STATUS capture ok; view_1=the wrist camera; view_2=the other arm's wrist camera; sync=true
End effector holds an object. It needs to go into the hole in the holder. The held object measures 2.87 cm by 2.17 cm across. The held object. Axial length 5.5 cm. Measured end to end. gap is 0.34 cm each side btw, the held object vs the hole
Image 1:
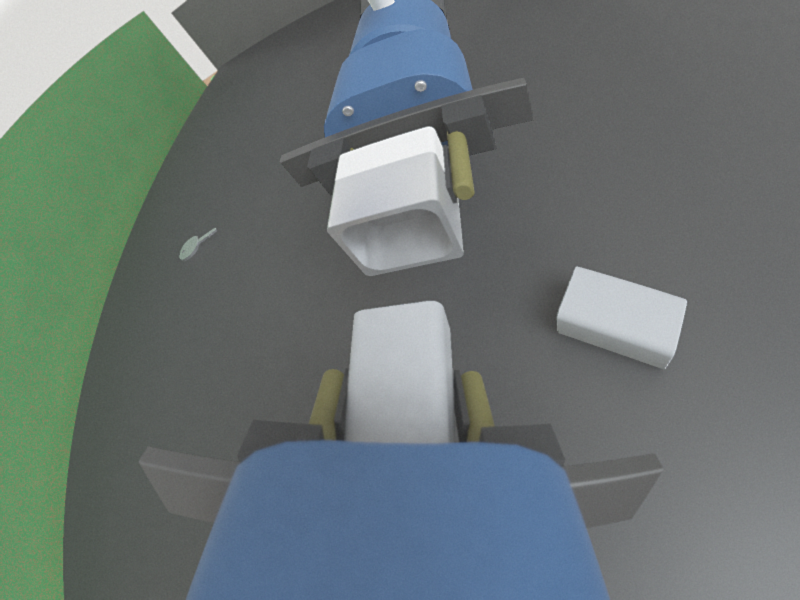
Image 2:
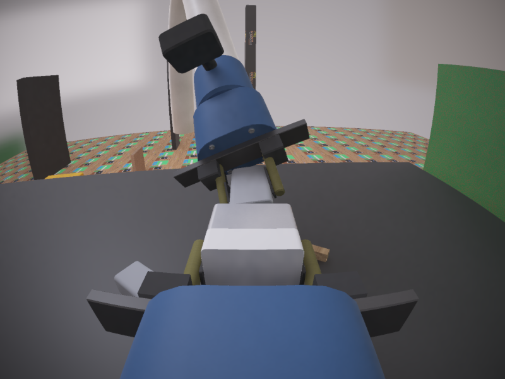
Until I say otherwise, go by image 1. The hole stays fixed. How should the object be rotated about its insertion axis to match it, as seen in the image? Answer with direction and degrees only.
counterclockwise 7 degrees
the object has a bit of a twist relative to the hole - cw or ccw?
cw
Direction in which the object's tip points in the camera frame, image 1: [0.02, -0.82, 0.57]
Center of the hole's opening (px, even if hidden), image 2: (252, 230)
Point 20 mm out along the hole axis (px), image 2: (252, 213)
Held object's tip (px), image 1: (403, 322)
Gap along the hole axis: 28 mm
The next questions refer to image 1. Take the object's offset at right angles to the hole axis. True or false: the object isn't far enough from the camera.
False
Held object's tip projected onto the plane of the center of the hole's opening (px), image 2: (252, 240)
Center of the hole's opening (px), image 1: (397, 242)
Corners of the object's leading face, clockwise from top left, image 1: (352, 311), (439, 299), (449, 332), (373, 341)
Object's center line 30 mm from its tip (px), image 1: (402, 410)
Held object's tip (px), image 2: (252, 216)
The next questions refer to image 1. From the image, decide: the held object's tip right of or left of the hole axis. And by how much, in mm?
Right, 2 mm
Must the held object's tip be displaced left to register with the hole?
Yes
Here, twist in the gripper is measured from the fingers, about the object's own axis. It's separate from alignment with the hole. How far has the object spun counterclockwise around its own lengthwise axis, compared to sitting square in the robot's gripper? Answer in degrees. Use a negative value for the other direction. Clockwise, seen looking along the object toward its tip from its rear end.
15
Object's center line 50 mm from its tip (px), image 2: (250, 181)
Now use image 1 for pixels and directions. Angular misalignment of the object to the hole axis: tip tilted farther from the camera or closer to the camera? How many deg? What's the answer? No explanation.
Farther, 6 degrees
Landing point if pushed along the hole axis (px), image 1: (404, 252)
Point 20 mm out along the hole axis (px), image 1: (396, 291)
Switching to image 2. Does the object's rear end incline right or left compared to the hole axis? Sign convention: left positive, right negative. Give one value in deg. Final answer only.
2
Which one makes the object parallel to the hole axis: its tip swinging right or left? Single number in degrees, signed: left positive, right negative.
2
